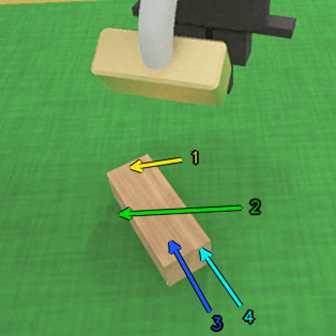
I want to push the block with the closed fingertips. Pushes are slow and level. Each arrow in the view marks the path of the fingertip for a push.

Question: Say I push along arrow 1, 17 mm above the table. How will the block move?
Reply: It slides, and turns counterclockwise by about 20° (seen from above).

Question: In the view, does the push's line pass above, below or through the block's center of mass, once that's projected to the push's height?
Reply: Above it

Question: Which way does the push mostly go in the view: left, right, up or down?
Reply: left

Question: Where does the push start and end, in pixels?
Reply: From (180, 159) to (132, 167)
